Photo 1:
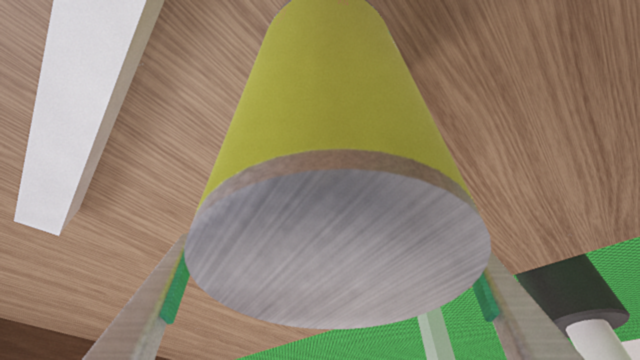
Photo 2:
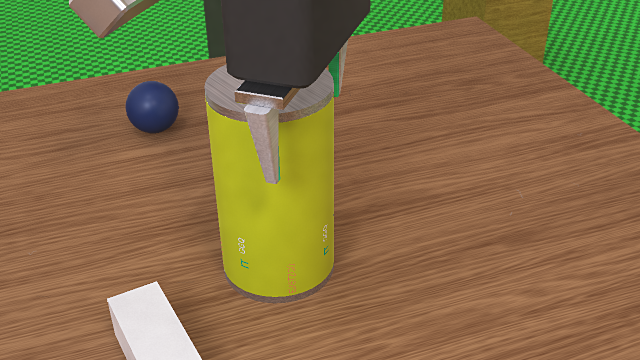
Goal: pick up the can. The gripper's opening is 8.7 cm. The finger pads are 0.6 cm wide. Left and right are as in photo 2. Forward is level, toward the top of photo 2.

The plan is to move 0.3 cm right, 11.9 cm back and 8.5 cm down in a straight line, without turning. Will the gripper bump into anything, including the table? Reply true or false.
true
